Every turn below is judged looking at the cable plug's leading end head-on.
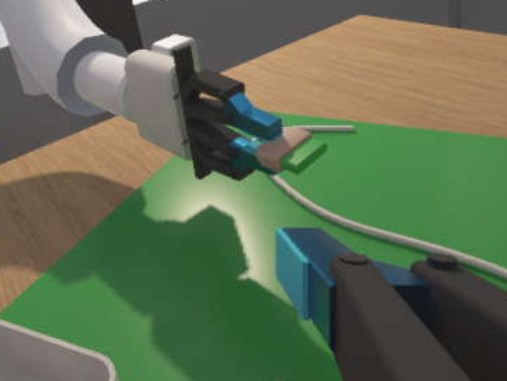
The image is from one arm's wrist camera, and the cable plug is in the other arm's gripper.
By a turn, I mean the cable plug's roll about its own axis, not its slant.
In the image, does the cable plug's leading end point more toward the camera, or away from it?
Toward
